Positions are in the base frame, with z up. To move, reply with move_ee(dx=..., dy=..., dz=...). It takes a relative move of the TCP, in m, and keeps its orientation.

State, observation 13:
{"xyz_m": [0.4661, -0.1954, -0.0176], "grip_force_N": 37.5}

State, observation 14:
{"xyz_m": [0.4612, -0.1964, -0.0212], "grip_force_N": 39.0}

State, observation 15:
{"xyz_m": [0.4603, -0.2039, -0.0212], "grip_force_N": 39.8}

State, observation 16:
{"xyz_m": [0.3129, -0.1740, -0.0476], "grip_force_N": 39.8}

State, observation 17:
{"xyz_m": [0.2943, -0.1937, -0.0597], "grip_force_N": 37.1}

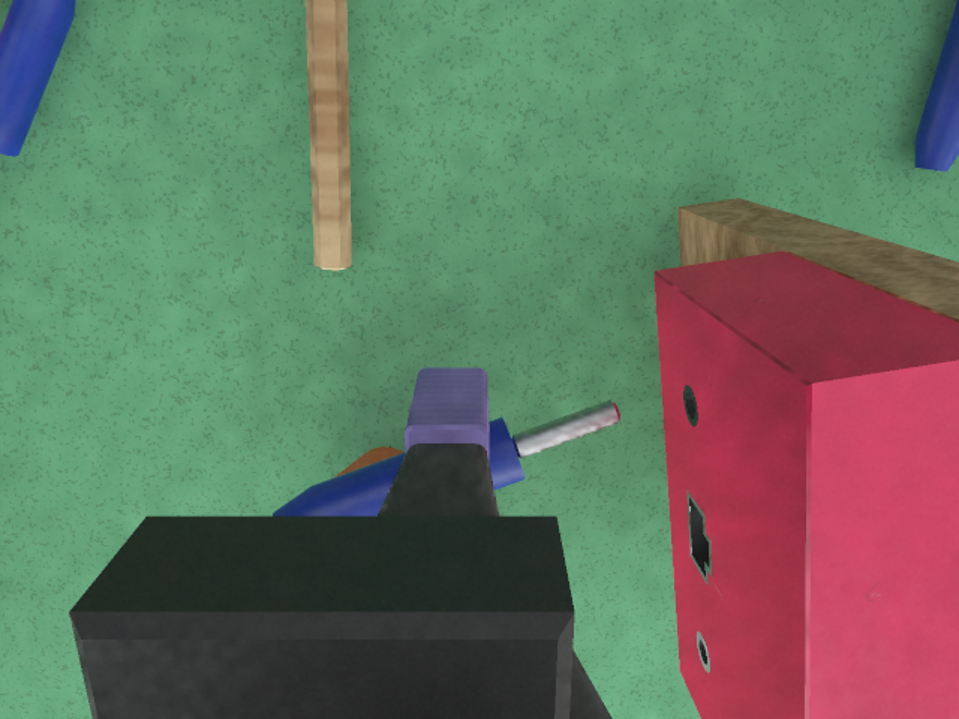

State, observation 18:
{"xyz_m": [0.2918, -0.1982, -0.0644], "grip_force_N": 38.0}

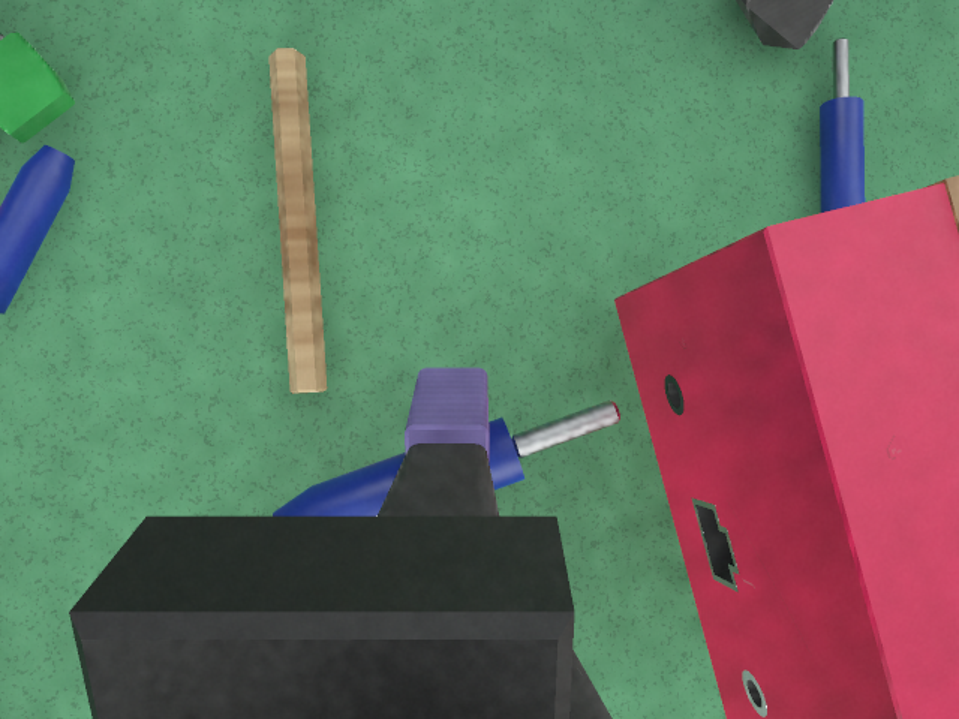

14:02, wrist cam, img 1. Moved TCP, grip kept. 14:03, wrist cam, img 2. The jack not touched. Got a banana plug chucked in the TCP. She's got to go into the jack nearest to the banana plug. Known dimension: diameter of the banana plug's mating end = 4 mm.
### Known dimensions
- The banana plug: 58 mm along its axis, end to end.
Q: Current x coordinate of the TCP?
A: 0.2918

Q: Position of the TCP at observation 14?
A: [0.4612, -0.1964, -0.0212]
